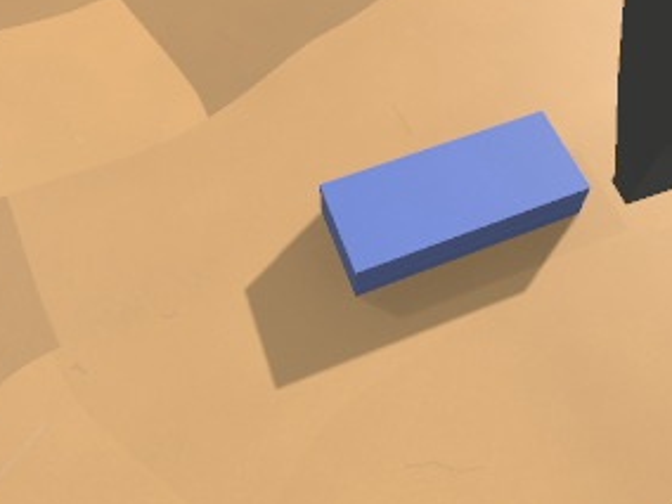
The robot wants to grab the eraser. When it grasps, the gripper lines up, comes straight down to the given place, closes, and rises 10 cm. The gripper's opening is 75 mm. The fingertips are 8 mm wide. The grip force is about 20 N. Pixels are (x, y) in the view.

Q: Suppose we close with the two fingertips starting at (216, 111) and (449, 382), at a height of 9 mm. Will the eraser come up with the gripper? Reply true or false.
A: false
